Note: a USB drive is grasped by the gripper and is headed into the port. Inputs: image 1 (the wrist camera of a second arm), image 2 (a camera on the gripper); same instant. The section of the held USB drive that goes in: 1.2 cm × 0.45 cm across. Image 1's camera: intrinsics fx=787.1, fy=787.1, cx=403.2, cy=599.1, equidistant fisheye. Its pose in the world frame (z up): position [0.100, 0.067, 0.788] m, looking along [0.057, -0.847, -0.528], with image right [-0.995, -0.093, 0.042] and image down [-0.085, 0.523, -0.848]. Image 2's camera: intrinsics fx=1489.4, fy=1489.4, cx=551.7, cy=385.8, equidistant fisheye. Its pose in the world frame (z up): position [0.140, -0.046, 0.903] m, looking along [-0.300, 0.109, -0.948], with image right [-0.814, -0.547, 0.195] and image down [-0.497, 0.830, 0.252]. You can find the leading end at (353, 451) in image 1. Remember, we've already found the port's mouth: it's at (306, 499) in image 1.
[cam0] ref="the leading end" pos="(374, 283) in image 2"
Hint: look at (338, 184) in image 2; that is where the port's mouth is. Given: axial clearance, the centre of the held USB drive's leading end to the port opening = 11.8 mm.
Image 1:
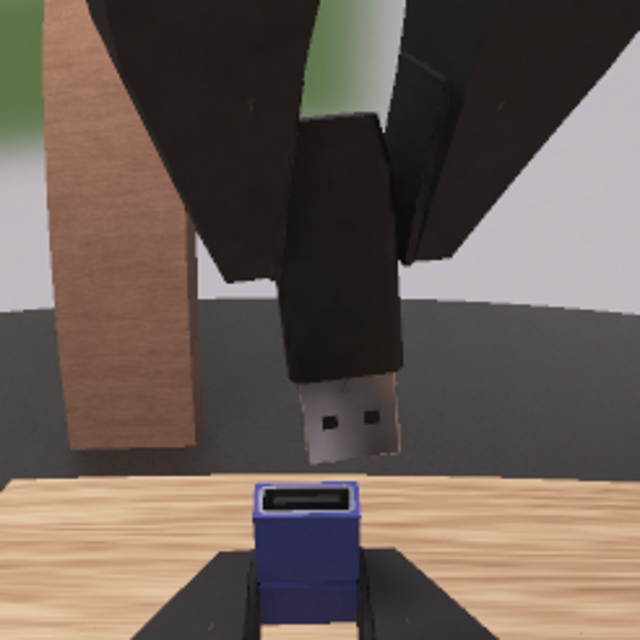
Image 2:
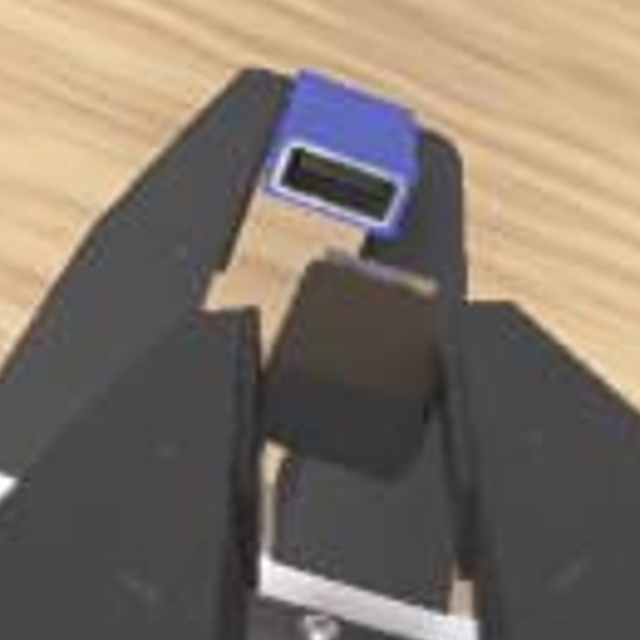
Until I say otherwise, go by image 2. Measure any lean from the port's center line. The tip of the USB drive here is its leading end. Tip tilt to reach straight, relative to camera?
10° toward the camera.
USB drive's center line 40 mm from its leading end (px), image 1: (323, 142)
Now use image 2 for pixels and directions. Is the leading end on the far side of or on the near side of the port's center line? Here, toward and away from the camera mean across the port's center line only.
far side
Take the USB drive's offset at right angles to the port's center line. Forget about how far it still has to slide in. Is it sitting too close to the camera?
No
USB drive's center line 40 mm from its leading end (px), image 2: (343, 411)
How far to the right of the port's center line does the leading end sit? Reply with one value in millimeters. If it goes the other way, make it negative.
5
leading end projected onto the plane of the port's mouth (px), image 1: (350, 519)
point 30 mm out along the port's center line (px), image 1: (305, 311)
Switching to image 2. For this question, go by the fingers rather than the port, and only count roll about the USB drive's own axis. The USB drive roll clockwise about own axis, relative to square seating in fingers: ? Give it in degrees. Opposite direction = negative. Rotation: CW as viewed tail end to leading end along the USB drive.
19
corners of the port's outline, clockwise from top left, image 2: (292, 144), (400, 183), (383, 223), (276, 185)
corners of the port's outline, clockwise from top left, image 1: (263, 489), (349, 487), (350, 509), (262, 511)
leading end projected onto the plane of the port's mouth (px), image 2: (376, 238)
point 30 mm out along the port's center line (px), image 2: (326, 303)
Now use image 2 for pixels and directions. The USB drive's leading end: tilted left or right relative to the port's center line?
right
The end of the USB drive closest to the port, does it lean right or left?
It leans right.
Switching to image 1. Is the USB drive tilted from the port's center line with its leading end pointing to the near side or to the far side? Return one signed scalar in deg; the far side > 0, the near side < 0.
-9
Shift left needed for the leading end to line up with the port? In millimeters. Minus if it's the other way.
6
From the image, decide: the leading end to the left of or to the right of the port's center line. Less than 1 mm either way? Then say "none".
right
